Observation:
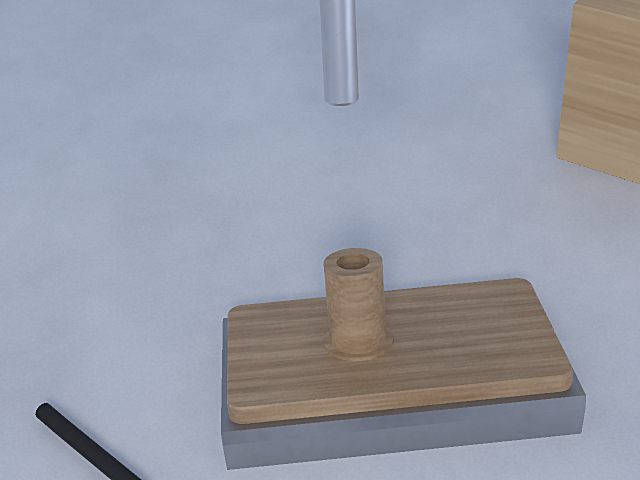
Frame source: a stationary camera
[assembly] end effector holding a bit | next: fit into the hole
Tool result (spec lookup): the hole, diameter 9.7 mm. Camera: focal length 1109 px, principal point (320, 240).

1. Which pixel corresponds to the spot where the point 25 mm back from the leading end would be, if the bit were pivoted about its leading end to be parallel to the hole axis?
(335, 12)
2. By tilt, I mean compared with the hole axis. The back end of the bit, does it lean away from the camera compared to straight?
Yes
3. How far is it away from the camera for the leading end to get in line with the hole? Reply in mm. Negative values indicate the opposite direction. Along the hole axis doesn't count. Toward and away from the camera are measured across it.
-2
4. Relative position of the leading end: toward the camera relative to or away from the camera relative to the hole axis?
Away
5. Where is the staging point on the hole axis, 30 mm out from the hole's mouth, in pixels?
(346, 167)
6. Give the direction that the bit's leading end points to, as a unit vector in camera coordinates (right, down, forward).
[0.05, 0.92, 0.39]
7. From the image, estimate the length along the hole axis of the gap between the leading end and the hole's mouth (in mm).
48 mm
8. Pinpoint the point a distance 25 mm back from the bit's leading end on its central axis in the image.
(337, 10)
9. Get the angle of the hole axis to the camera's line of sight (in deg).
62°
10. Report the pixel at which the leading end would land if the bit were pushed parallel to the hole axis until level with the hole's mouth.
(352, 258)
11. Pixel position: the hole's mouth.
(353, 261)
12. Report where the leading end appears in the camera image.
(341, 102)
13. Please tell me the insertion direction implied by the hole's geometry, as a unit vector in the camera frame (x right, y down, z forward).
[0.07, 0.89, 0.45]
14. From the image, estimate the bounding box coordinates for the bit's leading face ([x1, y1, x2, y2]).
[327, 98, 355, 106]
